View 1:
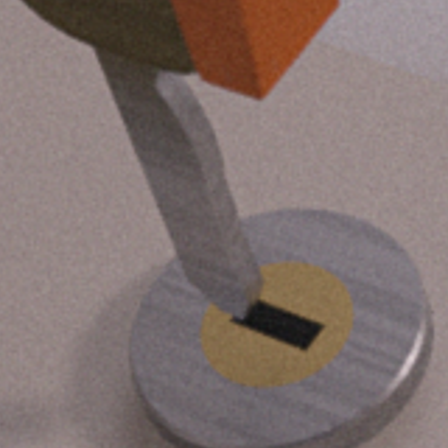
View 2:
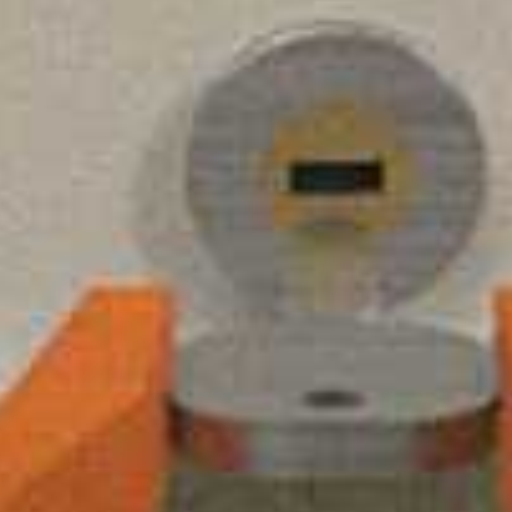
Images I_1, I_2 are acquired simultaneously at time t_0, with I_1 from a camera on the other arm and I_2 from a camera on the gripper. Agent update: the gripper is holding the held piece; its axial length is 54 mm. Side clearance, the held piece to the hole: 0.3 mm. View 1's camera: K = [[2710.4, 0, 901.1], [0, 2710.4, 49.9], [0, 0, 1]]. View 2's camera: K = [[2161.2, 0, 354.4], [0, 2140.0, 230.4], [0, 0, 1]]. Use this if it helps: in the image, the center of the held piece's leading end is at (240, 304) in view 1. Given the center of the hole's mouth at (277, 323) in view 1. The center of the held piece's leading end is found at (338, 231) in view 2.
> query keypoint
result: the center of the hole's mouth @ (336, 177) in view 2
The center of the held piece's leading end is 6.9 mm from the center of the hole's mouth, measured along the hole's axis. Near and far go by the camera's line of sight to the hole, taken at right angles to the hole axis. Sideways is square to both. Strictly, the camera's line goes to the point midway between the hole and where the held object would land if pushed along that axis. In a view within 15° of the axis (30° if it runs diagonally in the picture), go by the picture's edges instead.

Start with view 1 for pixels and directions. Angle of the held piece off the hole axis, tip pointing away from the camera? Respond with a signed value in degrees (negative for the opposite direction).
-2
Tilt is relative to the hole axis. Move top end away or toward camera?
toward
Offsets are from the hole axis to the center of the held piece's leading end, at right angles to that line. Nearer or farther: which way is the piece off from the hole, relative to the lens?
Nearer
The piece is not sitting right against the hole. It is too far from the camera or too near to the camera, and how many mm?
Too near to the camera, by 2.0 mm.
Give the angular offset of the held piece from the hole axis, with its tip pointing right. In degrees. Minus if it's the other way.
0
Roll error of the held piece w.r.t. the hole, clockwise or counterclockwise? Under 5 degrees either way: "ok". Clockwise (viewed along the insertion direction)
ok
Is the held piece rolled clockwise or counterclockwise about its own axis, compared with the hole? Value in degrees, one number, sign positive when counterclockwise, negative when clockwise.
0
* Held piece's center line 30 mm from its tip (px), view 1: (150, 71)
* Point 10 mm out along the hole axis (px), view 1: (252, 256)
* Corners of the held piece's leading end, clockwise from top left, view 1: (237, 290), (259, 298), (243, 319), (221, 311)
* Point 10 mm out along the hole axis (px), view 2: (339, 205)
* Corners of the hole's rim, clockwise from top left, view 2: (289, 159), (384, 159), (384, 194), (289, 194)
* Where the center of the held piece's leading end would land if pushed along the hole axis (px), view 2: (336, 211)
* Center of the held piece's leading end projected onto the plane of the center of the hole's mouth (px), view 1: (257, 350)
